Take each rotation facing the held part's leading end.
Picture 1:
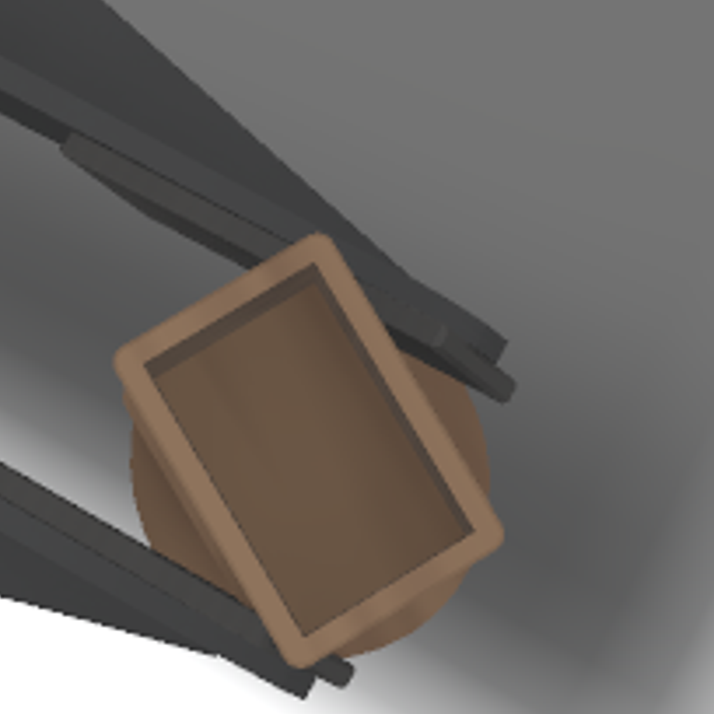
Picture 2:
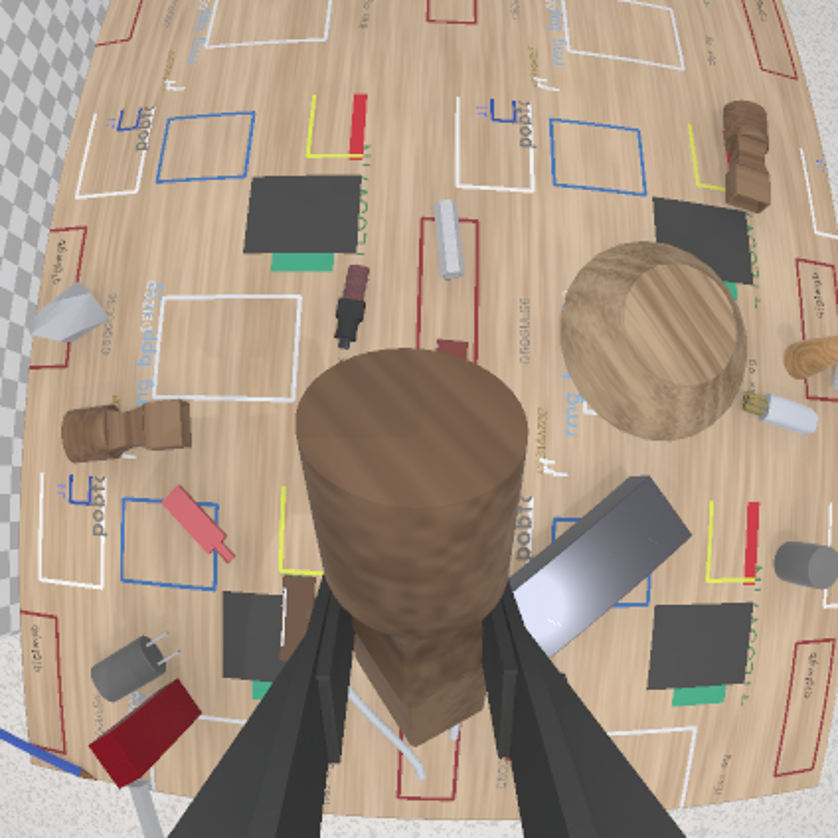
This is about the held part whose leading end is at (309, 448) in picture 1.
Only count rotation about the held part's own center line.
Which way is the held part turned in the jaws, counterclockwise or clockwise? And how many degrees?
29.1° clockwise

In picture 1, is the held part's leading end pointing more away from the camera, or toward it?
Toward

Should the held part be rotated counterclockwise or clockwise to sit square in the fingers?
Counterclockwise
